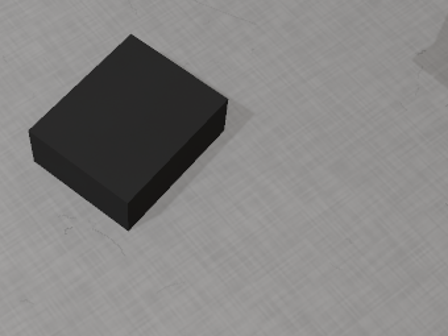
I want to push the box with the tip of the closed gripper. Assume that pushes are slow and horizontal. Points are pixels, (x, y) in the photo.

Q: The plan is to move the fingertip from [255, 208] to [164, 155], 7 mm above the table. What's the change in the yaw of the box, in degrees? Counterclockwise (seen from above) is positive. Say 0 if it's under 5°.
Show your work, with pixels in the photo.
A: In the photo, it goes mostly left.
The center of mass is at [129, 130]. Projected to the push's height, it's at [129, 136].
The push's line passes through the center of mass.
Pushing left, through the center of mass, slides it with almost no turn.
Answer: 0
